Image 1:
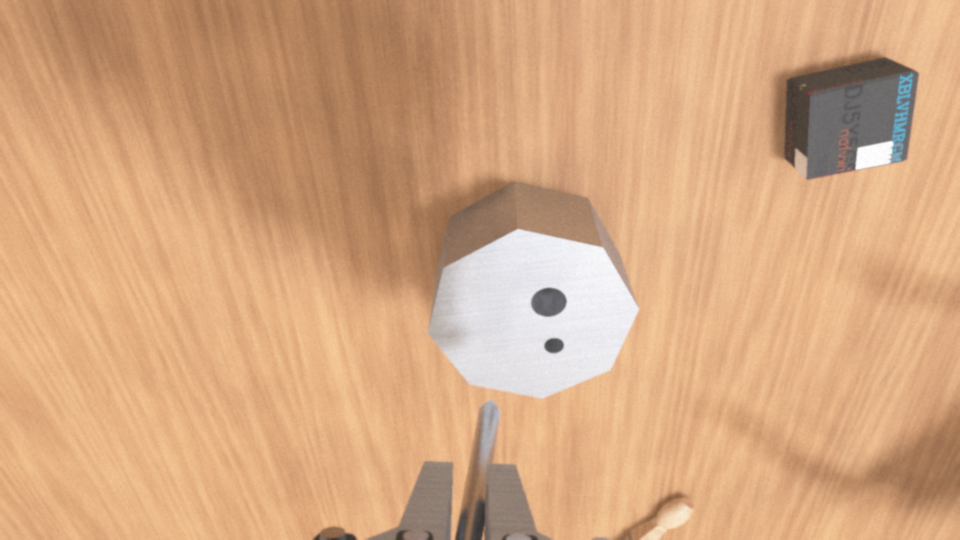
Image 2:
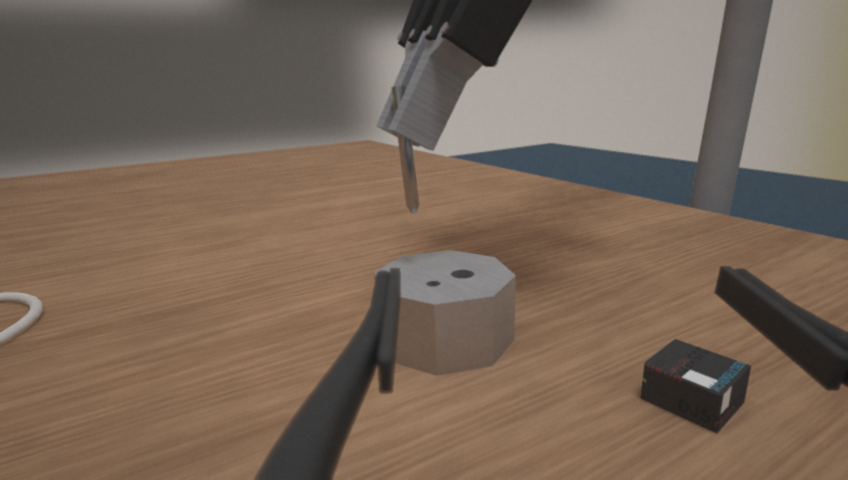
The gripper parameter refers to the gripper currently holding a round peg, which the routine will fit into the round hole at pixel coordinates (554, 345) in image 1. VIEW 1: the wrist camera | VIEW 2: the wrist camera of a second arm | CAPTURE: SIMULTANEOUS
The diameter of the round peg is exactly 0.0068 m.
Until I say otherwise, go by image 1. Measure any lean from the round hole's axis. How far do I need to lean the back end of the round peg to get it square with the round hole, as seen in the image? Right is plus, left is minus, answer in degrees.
7°
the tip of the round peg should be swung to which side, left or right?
left
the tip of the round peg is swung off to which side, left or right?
right
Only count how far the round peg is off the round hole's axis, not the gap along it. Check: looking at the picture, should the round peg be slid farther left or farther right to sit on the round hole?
Farther right
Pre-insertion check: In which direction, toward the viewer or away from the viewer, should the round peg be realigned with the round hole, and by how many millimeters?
Away from the viewer, 3.7 mm
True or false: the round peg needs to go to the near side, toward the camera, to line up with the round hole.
False
